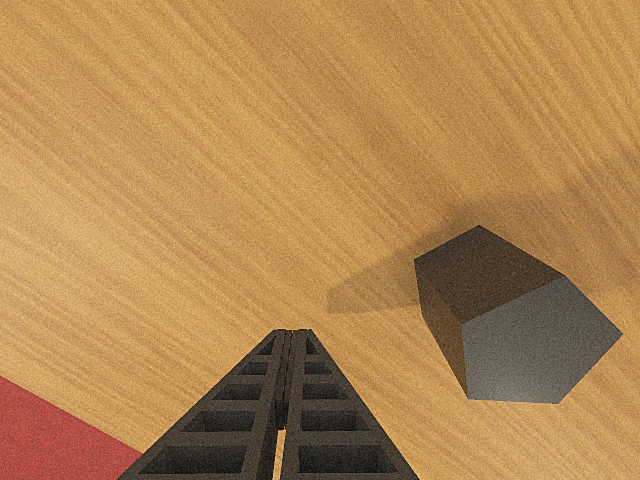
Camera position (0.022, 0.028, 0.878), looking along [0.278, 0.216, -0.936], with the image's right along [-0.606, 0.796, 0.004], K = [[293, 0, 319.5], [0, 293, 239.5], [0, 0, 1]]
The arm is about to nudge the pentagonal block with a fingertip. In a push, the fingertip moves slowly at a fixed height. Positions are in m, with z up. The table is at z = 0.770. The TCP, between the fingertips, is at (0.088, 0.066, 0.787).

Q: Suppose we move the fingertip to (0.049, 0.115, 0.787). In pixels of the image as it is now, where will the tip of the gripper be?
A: (457, 338)

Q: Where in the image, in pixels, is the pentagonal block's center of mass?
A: (492, 308)

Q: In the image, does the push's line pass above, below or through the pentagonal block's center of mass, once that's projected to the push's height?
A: Below it

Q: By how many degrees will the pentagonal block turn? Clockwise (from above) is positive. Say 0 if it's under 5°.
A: -38
